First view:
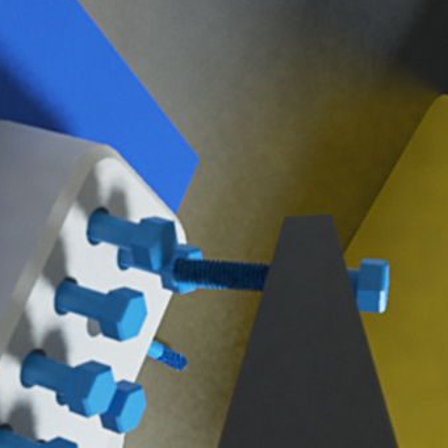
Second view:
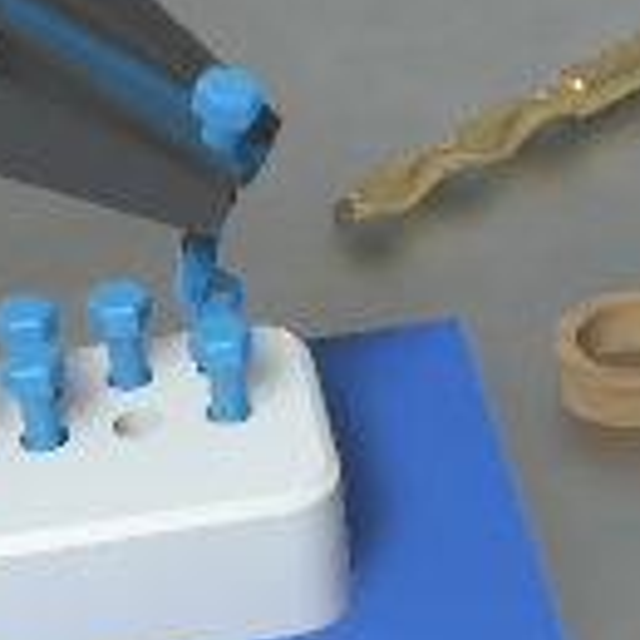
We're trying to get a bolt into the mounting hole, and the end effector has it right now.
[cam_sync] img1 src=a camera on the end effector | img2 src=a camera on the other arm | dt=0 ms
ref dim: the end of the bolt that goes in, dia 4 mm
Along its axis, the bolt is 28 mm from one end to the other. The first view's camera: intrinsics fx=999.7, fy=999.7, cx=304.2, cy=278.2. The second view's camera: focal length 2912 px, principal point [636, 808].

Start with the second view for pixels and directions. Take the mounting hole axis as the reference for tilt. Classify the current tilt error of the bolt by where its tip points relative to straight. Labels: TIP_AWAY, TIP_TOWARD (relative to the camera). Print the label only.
TIP_AWAY
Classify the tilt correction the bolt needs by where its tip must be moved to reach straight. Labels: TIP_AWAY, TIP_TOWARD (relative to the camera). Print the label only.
TIP_TOWARD
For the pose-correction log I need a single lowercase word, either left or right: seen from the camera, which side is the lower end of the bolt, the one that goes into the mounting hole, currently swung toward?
left
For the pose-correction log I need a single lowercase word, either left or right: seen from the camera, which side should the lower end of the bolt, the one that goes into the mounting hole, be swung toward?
right
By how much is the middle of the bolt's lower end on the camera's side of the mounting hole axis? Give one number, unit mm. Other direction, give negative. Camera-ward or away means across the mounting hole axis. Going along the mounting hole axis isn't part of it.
-6.3
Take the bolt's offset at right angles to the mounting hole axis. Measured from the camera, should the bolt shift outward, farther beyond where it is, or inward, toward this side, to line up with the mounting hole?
Inward
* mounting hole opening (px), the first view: [98, 318]
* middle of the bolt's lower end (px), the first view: [174, 271]
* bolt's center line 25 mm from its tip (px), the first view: [362, 284]
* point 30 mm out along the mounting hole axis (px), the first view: [288, 380]
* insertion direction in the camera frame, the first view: [-0.90, -0.25, 0.36]
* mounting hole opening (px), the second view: [137, 424]
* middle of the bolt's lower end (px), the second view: [191, 294]
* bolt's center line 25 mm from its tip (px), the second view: [225, 109]
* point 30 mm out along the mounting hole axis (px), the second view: [98, 187]
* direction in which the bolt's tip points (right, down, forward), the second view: [-0.25, 0.64, 0.72]
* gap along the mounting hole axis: 11.7 mm
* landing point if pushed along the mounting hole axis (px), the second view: [204, 382]
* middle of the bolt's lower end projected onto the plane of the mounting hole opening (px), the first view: [102, 250]
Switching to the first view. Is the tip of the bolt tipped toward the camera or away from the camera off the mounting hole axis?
toward
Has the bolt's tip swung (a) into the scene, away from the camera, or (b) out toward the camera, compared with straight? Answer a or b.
b
